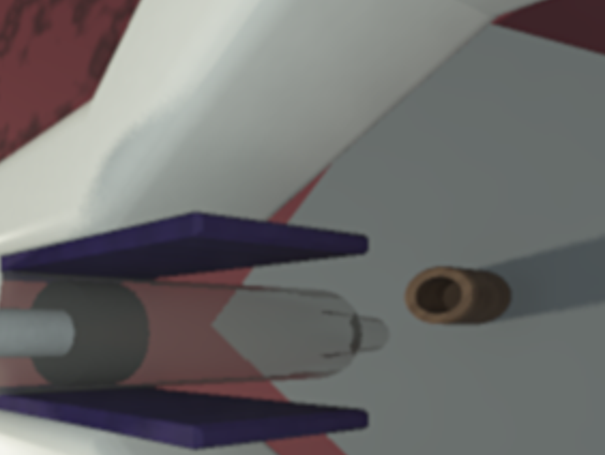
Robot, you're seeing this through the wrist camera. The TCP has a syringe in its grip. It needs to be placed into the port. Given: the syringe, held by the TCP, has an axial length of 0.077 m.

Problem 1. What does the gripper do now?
Shift the syringe 5.6 mm up in the image and 4.9 mm away from the camera. Then push it straight in.
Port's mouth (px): (437, 295)
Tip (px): (369, 334)
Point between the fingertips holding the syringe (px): (34, 333)
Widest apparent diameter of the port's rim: 47 px
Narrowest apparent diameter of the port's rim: 38 px
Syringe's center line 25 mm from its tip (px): (235, 333)
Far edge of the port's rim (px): (415, 294)
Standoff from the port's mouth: 27.4 mm
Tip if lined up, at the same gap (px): (331, 288)
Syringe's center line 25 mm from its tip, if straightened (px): (235, 333)
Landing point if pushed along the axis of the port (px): (475, 334)
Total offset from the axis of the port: 7.4 mm
